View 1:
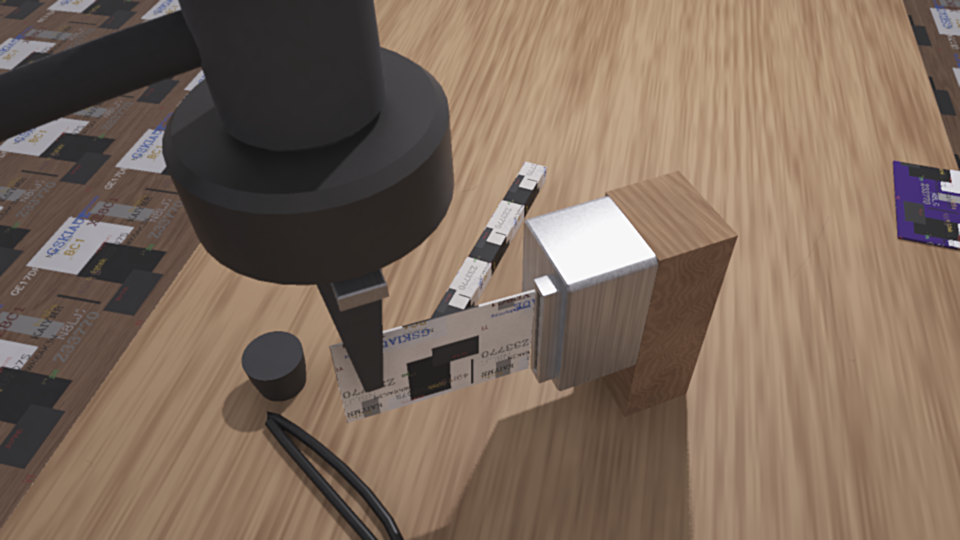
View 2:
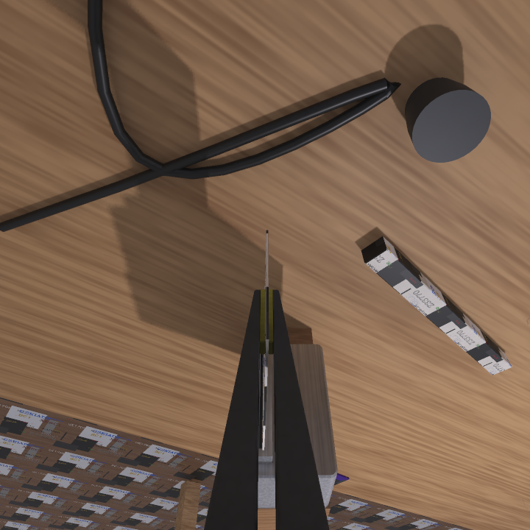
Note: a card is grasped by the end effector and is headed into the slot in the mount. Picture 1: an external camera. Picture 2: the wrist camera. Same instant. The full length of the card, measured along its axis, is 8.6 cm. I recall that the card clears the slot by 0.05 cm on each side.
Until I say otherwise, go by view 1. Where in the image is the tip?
(531, 331)
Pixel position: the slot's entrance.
(536, 334)
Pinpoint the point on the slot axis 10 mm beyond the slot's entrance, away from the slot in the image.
(515, 341)
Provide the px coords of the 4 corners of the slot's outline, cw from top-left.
(537, 292), (539, 296), (535, 371), (534, 368)
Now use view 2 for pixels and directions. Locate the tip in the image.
(263, 395)
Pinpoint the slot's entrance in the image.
(261, 393)
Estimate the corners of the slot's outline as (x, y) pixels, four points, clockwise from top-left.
(260, 349), (264, 349), (263, 446), (259, 446)
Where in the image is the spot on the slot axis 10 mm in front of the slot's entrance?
(261, 382)
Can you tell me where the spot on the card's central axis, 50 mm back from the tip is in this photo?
(265, 336)
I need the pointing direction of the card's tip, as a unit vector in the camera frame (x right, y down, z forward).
[-0.02, 0.73, 0.69]
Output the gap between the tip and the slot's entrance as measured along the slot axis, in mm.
2 mm
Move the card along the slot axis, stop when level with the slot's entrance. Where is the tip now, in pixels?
(263, 397)
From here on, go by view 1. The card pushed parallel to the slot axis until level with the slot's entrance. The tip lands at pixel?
(535, 329)
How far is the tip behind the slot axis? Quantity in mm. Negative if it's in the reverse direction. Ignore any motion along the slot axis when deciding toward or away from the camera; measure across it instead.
-1
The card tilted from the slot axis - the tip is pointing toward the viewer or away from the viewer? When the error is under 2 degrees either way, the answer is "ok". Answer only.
ok
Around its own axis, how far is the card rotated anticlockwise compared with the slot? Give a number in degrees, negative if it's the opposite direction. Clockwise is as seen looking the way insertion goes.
0
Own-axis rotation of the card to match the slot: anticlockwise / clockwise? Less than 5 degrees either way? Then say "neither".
neither
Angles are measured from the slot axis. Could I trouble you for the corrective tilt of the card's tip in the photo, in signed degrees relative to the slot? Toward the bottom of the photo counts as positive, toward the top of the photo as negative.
-2°
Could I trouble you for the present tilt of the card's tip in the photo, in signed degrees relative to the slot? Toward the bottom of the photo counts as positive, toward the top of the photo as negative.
+2°
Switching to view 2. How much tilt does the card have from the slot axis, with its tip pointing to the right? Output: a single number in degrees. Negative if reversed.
-1
